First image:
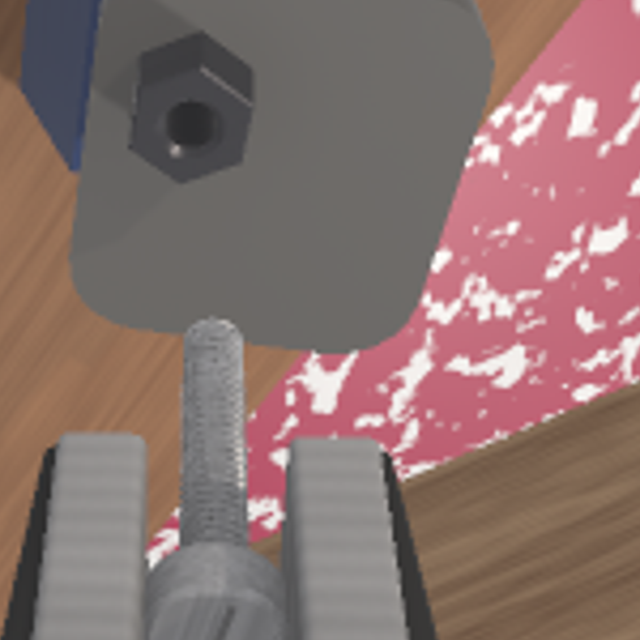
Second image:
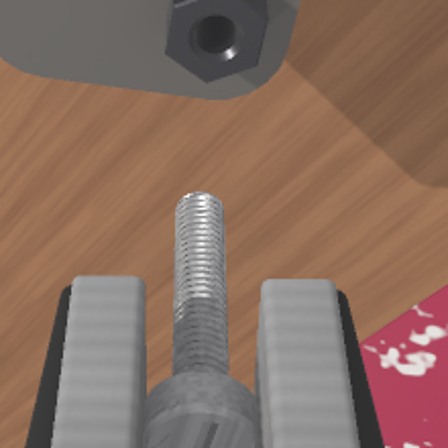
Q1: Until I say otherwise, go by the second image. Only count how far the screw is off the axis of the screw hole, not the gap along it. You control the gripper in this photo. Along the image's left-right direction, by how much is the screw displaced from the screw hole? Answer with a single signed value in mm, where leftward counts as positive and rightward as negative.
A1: +2.6 mm
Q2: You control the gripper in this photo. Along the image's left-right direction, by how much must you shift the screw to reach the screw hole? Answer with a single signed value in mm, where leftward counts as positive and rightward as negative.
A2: -2.6 mm
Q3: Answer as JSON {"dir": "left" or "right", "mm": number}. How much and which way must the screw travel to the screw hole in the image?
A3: {"dir": "right", "mm": 2.6}
